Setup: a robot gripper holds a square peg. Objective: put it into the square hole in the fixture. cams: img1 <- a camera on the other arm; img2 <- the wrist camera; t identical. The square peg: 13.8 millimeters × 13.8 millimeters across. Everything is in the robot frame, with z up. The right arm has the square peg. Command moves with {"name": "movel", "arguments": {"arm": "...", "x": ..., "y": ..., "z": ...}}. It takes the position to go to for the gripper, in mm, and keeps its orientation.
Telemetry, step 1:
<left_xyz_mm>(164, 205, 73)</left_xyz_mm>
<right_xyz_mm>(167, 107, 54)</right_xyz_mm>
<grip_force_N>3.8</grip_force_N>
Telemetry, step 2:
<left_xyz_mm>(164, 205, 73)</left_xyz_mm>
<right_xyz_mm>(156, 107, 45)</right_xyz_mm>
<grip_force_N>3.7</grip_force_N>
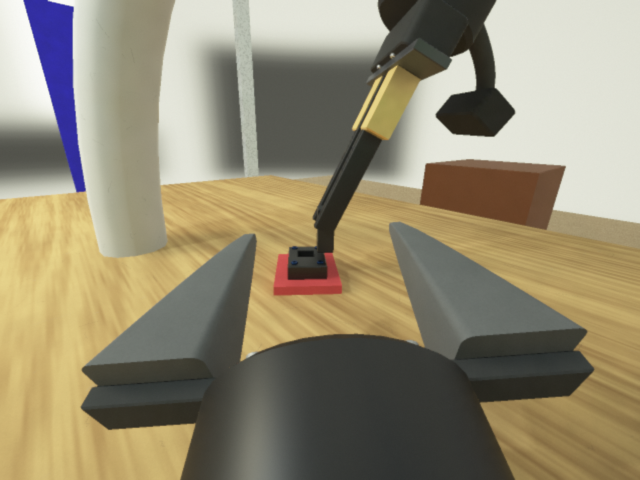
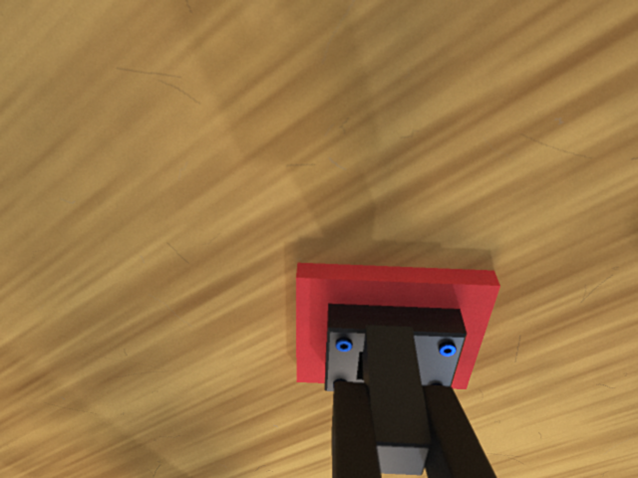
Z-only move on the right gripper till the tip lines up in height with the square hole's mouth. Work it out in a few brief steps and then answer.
Now at (156, 107, 45)
Move by (0, 0, -3)
x: 156 + 0 = 156
y: 107 + 0 = 107
z: 45 - 3 = 42
Answer: {"name": "movel", "arguments": {"arm": "right", "x": 156, "y": 107, "z": 42}}

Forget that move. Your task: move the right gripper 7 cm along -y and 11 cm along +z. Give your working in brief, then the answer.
Now at (156, 107, 45)
Move by (0, -70, 110)
x: 156 + 0 = 156
y: 107 - 70 = 37
z: 45 + 110 = 155
Answer: {"name": "movel", "arguments": {"arm": "right", "x": 156, "y": 37, "z": 155}}

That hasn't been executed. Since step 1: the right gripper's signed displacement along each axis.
(-11, 0, -9)

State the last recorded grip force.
3.7 N
